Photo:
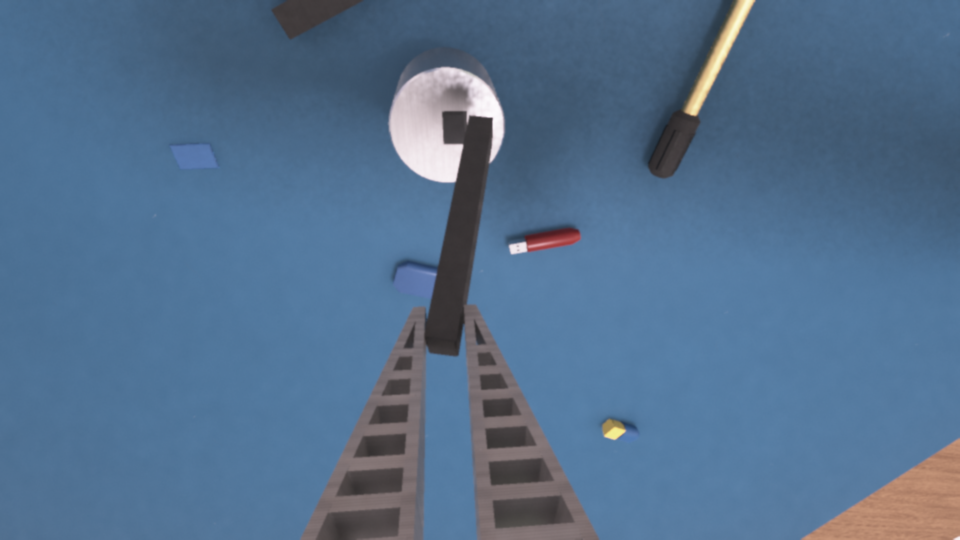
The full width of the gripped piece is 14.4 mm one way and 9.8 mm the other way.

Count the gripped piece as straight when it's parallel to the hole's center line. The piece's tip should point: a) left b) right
a

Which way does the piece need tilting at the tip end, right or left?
Left

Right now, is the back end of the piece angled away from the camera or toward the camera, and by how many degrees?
Away from the camera, 22 degrees

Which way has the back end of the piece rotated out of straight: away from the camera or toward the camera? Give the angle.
Away from the camera, 22°

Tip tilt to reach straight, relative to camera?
22° away from the camera.

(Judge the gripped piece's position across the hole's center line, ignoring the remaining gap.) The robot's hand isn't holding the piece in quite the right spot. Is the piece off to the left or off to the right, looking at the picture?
It's off to the right.

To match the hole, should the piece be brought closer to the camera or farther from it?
Farther

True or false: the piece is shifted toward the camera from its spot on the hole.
True

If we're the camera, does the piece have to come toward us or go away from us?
away from us
